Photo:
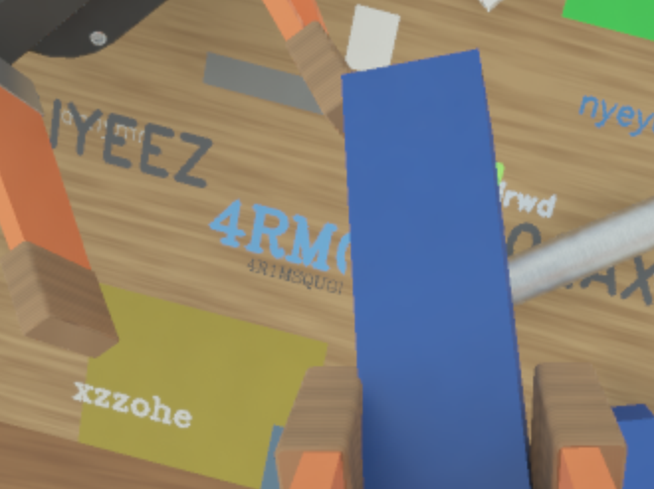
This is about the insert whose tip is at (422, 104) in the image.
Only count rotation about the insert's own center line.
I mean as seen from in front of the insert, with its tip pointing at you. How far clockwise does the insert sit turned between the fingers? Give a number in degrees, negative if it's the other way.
9
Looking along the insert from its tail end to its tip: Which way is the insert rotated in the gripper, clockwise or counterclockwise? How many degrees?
Counterclockwise, 9 degrees
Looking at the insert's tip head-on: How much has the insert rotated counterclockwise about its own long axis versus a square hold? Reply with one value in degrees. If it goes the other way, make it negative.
-9
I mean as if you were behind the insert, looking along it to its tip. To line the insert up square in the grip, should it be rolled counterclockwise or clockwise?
Clockwise
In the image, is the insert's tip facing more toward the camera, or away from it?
Away
